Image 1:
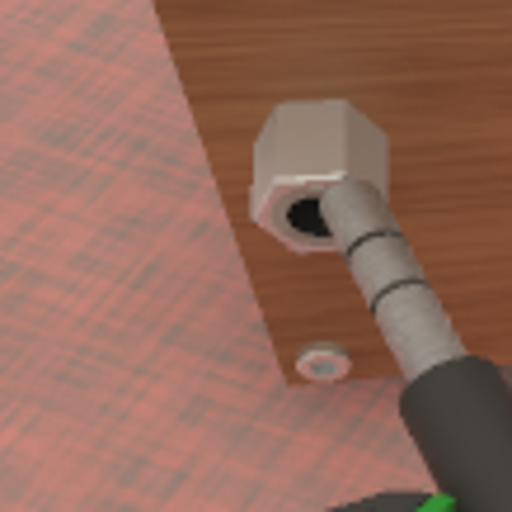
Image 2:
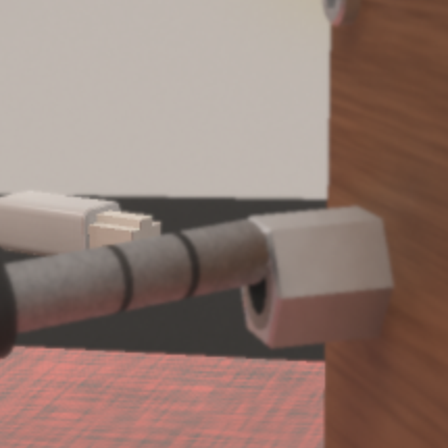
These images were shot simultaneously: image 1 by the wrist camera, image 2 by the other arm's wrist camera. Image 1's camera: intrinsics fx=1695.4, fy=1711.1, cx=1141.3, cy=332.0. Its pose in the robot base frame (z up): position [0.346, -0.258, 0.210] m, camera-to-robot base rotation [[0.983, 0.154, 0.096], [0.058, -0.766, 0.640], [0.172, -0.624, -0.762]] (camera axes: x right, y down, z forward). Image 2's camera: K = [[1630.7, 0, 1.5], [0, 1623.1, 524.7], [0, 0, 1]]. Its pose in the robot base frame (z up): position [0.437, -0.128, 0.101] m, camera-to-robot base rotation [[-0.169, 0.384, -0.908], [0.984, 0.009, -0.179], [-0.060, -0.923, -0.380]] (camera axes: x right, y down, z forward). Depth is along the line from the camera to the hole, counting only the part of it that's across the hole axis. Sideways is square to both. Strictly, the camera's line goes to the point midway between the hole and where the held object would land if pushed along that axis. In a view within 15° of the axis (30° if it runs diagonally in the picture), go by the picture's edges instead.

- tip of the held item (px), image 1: [346, 195]
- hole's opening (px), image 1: [320, 216]
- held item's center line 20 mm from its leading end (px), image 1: [414, 323]
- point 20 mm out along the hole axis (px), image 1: [318, 358]
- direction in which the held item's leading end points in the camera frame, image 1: [-0.56, -0.70, 0.44]
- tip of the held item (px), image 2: [256, 250]
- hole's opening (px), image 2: [257, 282]
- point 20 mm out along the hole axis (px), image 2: [64, 301]
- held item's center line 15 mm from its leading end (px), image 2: [128, 275]
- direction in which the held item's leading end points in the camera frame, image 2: [0.88, -0.23, 0.42]
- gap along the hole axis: 1 mm
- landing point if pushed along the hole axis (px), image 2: [267, 249]
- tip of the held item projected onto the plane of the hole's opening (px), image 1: [346, 188]
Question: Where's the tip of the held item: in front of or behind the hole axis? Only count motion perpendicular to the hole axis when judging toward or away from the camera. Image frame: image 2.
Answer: in front
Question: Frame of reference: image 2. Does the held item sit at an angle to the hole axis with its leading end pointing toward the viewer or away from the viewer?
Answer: away
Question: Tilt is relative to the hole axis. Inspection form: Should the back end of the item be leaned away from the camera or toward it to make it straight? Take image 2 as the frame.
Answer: The back end should be leaned 19° away from the camera.
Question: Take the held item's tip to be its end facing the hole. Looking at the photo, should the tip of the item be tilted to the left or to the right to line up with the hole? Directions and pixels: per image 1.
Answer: To the right.
